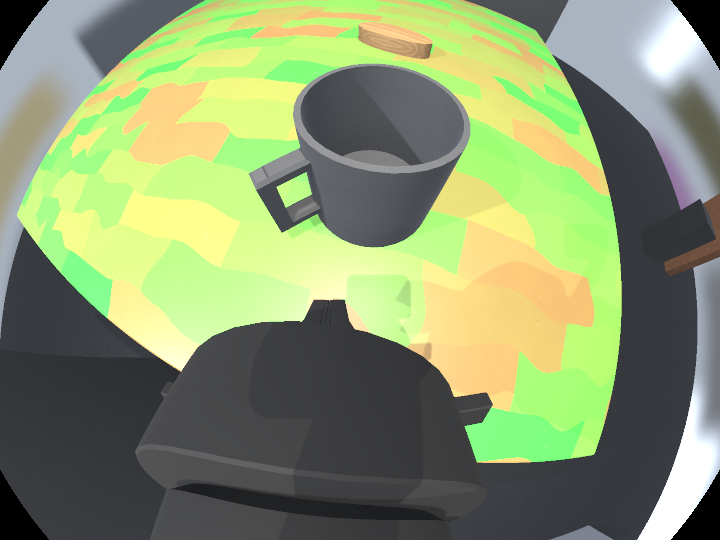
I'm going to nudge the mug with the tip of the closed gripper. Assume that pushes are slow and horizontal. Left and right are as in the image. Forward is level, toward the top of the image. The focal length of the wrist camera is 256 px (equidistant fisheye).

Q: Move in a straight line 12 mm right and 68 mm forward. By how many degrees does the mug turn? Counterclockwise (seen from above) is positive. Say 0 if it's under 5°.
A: 0

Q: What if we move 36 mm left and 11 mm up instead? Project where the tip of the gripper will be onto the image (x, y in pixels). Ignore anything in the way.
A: (245, 305)

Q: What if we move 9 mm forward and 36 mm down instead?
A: (335, 302)

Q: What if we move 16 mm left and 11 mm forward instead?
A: (296, 287)

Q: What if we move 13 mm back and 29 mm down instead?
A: (333, 339)

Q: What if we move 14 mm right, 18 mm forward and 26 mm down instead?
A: (358, 284)

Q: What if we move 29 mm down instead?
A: (333, 315)

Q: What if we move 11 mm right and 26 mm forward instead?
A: (354, 256)
